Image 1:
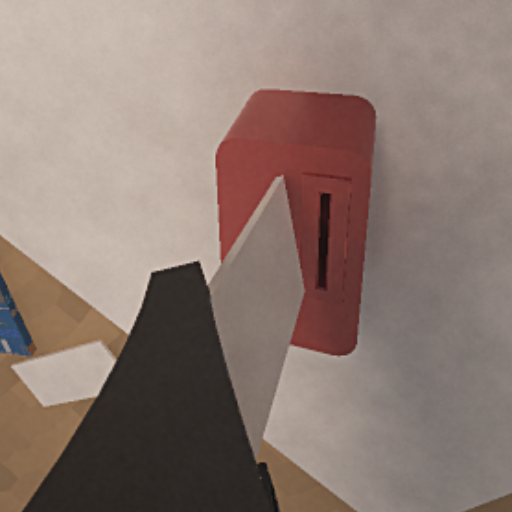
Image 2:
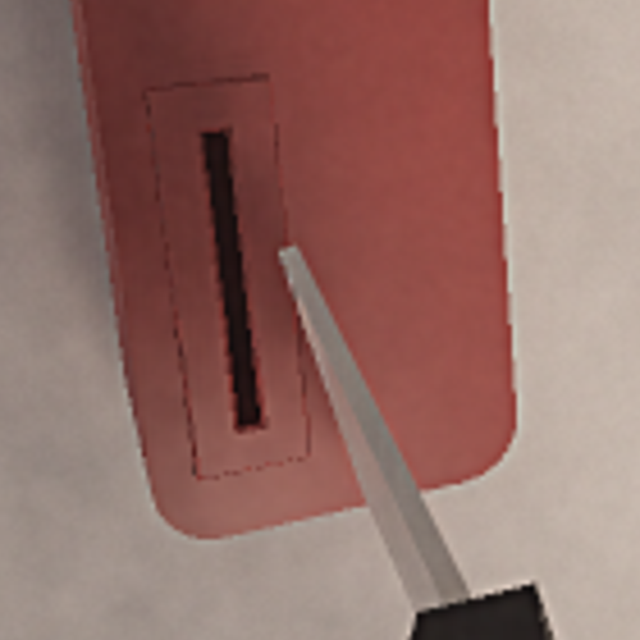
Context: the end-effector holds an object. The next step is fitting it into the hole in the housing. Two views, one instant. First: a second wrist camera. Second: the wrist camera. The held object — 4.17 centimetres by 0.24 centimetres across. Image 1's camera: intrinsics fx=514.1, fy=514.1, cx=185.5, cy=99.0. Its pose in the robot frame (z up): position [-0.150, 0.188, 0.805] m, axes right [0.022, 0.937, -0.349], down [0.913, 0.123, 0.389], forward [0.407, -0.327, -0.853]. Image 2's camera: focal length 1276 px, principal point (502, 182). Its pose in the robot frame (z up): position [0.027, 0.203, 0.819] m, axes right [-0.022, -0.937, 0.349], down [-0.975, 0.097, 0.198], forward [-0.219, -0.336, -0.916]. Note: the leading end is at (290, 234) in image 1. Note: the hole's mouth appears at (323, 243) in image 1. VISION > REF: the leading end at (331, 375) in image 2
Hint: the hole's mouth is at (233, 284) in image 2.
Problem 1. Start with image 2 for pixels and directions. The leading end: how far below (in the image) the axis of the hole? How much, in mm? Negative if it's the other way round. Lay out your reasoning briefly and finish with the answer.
Leading end at (331, 375), hole at (233, 284)
Gap along the axis ≈ 12.0 mm
Pushed straight in, it lands at (312, 347)
Its miss has a component of 71.4 px down in the image
Scale that way ≈ 6.84 px/mm
Offset = 71.4 / 6.84 = 10.4 mm
Final answer: 10.4

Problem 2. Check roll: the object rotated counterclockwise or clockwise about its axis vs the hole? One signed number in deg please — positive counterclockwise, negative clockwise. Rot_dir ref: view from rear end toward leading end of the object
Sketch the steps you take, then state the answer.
Across its leading end, its midline runs from (322, 379) to (339, 372)
Matched to the hole, that would run from (322, 377) to (339, 374)
So it's rolled about 13° counterclockwise
Final answer: 13

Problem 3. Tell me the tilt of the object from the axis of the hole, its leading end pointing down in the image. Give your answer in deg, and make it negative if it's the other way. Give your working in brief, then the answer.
Leading end at (331, 375)
30 mm back along its center line: (396, 516)
If it were straight, that would be at (391, 466)
The difference has a component of 54.3 px down in the image
At about 8.22 px/mm, that's 54.3 / 8.22 = 6.6 mm
Its rear end leans asin(6.6 / 30) = 13° that way, so its leading end points up in the image
Final answer: -13
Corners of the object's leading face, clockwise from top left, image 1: (276, 176), (283, 175), (304, 290), (298, 290)
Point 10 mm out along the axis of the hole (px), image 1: (319, 261)
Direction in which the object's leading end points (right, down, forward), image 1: [0.36, -0.18, 0.92]
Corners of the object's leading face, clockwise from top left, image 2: (277, 251), (296, 244), (378, 485), (362, 492)
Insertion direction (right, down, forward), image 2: [-0.35, -0.20, 0.92]
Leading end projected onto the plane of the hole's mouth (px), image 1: (296, 213)
